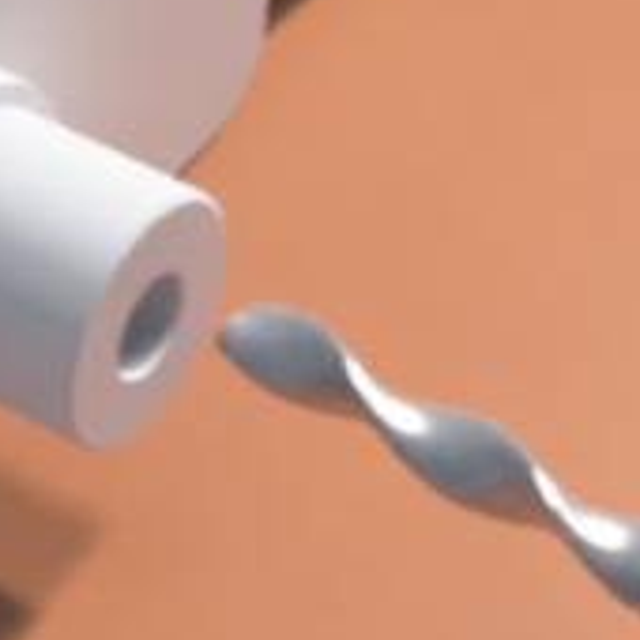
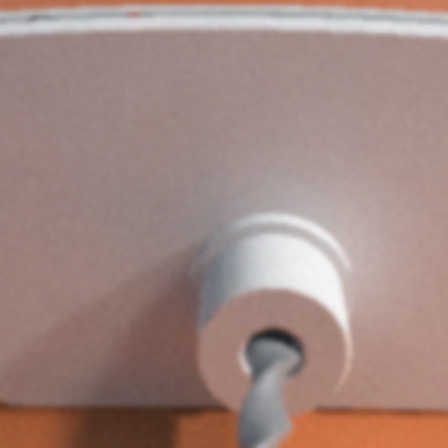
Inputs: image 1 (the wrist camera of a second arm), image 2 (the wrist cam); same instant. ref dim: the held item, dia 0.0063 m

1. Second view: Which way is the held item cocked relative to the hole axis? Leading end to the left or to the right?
right

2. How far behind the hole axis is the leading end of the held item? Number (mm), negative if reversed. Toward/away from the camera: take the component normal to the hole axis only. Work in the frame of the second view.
-5.1

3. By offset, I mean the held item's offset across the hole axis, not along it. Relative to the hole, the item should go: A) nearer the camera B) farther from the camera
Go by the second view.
B
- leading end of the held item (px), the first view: (240, 325)
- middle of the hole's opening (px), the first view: (151, 326)
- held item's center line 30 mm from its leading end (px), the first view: (586, 530)
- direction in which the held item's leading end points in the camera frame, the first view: [-0.79, -0.50, 0.34]
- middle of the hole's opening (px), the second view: (273, 355)
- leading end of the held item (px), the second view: (275, 352)
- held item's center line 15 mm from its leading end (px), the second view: (266, 416)
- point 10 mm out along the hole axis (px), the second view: (275, 394)
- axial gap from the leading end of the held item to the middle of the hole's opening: 8.1 mm
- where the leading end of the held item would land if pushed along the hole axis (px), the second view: (273, 322)
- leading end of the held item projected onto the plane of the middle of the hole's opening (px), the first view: (147, 280)
